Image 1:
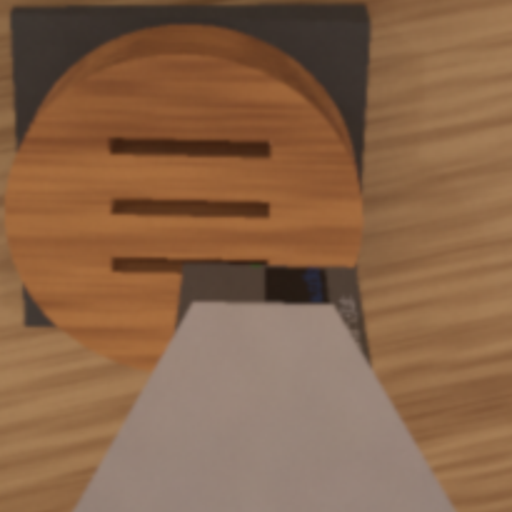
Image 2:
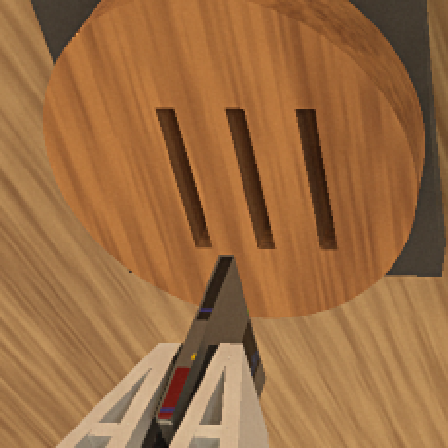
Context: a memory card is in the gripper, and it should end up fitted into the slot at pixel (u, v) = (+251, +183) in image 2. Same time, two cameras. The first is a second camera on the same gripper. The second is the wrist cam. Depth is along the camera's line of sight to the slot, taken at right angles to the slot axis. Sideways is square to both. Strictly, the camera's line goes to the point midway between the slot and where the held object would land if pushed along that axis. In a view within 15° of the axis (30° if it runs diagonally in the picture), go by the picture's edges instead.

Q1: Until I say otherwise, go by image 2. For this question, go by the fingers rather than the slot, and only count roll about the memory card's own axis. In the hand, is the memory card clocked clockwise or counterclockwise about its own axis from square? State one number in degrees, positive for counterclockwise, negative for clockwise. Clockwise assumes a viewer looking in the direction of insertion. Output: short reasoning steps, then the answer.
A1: Across its leading end, its midline runs from x=237, y=319 to x=251, y=319
Square in the fingers, that would run from x=237, y=319 to x=251, y=319
So it's rolled about 0°
=> 0
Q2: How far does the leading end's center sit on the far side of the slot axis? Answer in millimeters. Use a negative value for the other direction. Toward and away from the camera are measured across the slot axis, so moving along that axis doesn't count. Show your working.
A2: Image 2: leading end at x=244, y=319, slot at x=251, y=183
Image 1: leading end at x=269, y=270, slot at x=190, y=208
Let g be the gap along the axis, d the offset away from image 2's camera, and s the offset to the right in image 2
s ≈ 5.7 mm
In image 2 it looks 19.1 mm out along the axis: 0.59 g + 0.81 d - 0.02 s = 19.1
In image 1 it looks 12.2 mm across the axis (right is positive): 0.94 d + 0.34 s = 12.2
Solving: g = 17.6 mm, d = 10.9 mm
=> 10.9
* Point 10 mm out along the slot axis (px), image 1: x=185, y=241
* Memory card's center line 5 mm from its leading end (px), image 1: x=269, y=291
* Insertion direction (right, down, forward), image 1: [0.00, -0.29, 0.96]
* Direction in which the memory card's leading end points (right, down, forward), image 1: [0.00, -0.29, 0.96]
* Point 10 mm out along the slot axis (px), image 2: x=237, y=220
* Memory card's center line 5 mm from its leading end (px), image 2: x=236, y=341
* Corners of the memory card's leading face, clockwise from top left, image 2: x=219, y=254, x=234, y=254, x=266, y=377, x=253, y=377
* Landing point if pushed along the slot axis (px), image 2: x=268, y=248
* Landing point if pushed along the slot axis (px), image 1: x=268, y=208
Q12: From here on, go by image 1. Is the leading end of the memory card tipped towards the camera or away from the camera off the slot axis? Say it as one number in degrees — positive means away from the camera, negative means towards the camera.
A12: 0
